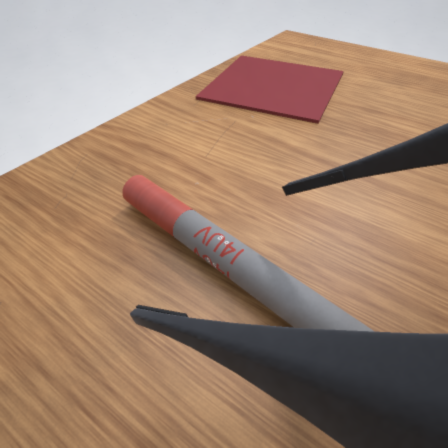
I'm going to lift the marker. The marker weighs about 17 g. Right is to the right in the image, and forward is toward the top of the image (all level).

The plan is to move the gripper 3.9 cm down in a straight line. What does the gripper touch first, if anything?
The table
